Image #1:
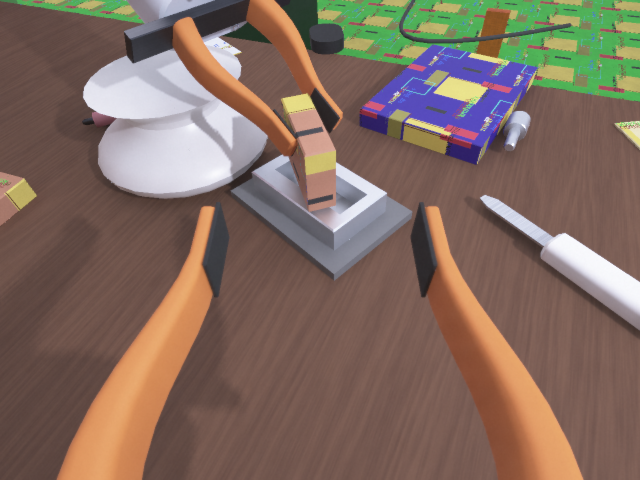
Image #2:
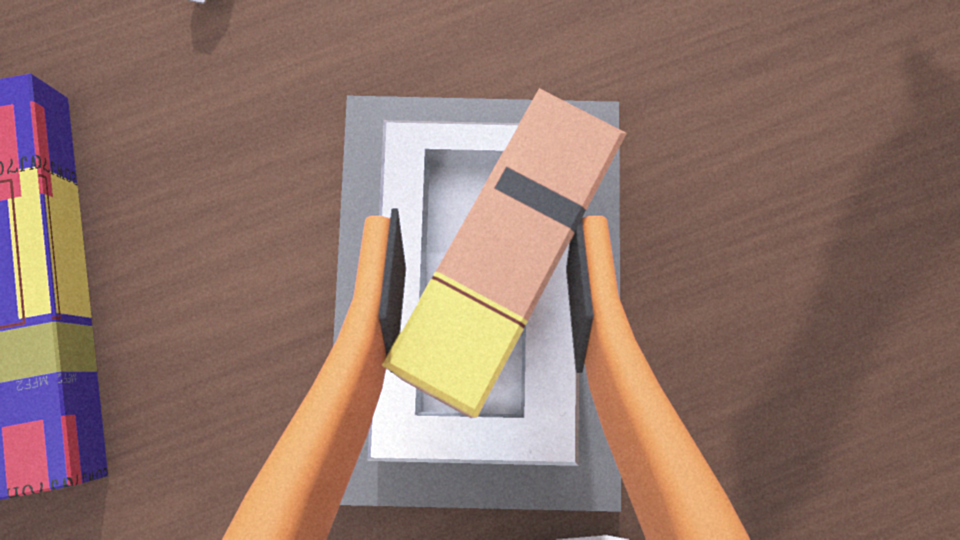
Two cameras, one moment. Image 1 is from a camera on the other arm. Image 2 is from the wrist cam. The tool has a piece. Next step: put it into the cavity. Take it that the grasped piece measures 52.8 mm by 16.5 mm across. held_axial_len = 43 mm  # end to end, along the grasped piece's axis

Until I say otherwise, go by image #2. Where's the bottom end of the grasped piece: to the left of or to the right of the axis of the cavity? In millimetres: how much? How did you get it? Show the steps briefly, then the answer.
Leading end at (494, 291), cavity at (473, 279)
Gap along the axis ≈ 2.8 mm
Pushed straight in, it lands at (494, 292)
Its miss has a component of 21.5 px to the right
Scale that way ≈ 4.49 px/mm
Offset = 21.5 / 4.49 = 4.8 mm
So: 4.8 mm right
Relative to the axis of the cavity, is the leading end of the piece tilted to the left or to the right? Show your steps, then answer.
Leading end at (494, 291)
30 mm back along its center line: (504, 261)
If it were straight, that would be at (497, 271)
The difference has a component of 7.2 px to the right
At about 5.65 px/mm, that's 7.2 / 5.65 = 1.3 mm
Its rear end leans asin(1.3 / 30) = 2° that way, so its leading end points to the left
So: left
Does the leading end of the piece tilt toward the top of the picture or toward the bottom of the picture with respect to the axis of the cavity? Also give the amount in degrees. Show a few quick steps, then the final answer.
Leading end at (494, 291)
30 mm back along its center line: (504, 261)
If it were straight, that would be at (497, 271)
The difference has a component of 10.7 px toward the top of the picture
At about 5.59 px/mm, that's 10.7 / 5.59 = 1.9 mm
Its rear end leans asin(1.9 / 30) = 4° that way, so its leading end points toward the bottom of the picture
So: 4° down
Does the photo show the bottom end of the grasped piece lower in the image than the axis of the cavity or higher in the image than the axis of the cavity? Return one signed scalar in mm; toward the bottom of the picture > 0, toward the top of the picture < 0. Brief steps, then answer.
Leading end at (494, 291), cavity at (473, 279)
Gap along the axis ≈ 2.8 mm
Pushed straight in, it lands at (494, 292)
Its miss has a component of 13.3 px toward the bottom of the picture
Scale that way ≈ 4.46 px/mm
Offset = 13.3 / 4.46 = 3.0 mm
So: 3.0
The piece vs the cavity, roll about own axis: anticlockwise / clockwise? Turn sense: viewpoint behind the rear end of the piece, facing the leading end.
clockwise
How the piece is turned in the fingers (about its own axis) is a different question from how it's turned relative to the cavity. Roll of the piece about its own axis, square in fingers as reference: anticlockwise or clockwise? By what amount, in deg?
28° clockwise
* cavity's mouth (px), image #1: (319, 181)
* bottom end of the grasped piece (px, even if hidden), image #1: (310, 179)
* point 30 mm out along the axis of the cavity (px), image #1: (317, 141)
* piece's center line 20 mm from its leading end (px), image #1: (308, 154)
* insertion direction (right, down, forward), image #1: [0.04, 0.67, 0.74]
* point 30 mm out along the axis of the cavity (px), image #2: (470, 257)
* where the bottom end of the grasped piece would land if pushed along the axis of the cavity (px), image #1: (310, 183)
